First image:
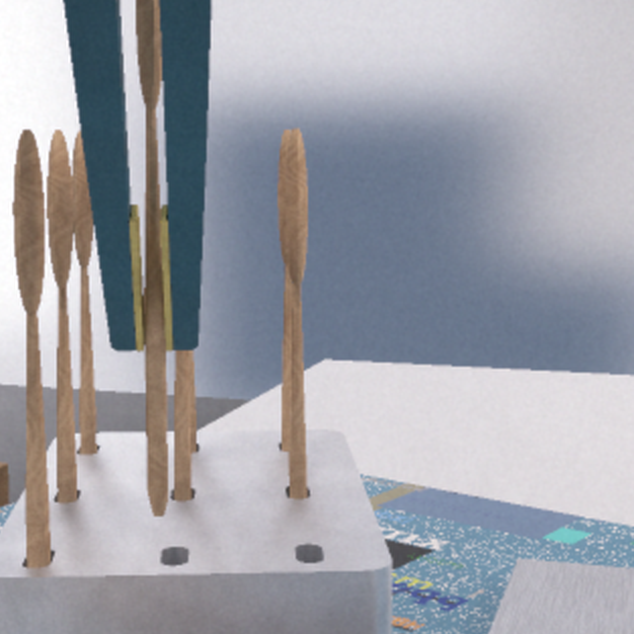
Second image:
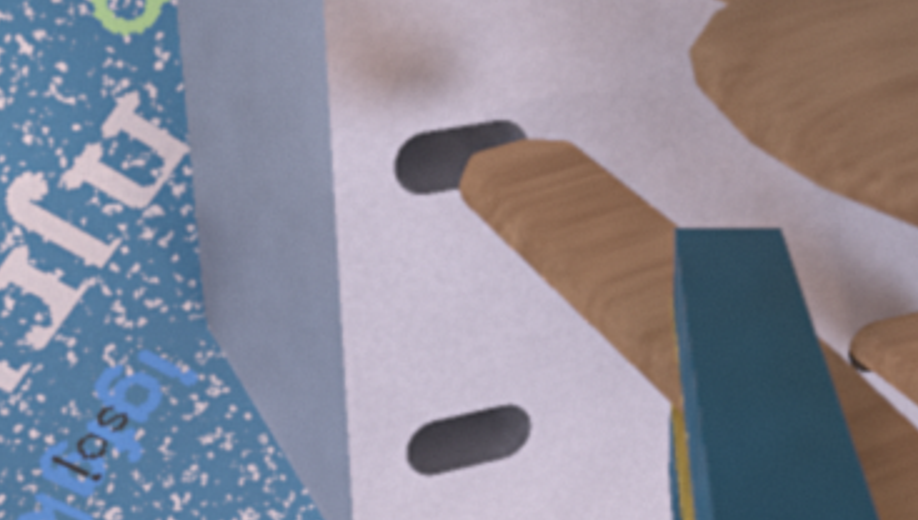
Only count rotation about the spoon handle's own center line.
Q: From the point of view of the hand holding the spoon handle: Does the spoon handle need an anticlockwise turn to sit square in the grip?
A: No
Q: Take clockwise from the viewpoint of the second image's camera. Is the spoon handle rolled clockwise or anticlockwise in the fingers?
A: Anticlockwise
